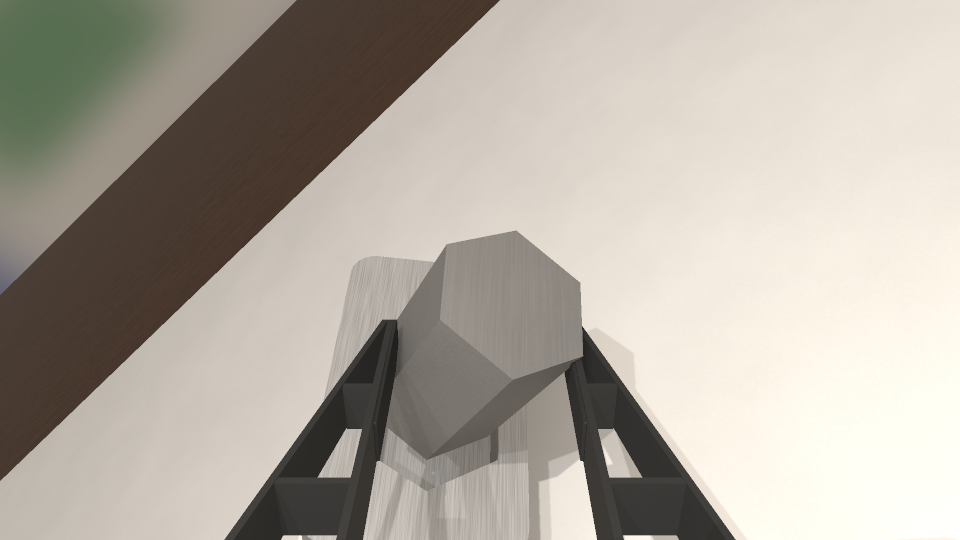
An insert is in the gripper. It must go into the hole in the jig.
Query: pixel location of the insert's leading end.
(432, 391)
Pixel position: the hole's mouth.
(432, 419)
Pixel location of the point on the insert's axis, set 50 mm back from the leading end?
(503, 312)
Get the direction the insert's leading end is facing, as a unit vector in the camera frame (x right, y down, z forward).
[-0.39, 0.51, 0.77]
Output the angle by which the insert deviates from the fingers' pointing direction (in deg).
63°
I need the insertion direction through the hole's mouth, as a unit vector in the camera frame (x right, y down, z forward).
[-0.12, 0.69, 0.71]
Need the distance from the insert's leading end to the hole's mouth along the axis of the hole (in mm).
10.9 mm
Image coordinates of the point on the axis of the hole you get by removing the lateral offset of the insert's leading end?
(435, 399)
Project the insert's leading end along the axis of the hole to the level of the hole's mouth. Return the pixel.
(430, 412)
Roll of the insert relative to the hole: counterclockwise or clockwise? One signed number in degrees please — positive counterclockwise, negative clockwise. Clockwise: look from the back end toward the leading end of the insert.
1
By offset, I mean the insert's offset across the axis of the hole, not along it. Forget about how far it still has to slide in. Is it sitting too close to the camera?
No
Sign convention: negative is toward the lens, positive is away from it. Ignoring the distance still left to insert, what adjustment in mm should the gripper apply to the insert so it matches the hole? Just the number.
-2.4
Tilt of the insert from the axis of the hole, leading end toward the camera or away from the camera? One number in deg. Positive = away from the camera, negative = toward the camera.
9
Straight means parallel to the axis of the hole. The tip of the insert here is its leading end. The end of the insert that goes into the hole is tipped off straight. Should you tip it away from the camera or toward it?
toward
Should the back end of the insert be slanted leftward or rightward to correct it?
It should be slanted leftward.
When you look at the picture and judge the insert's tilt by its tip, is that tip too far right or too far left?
The tip is too far left.
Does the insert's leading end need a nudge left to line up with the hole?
no
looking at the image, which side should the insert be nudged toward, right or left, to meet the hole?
right
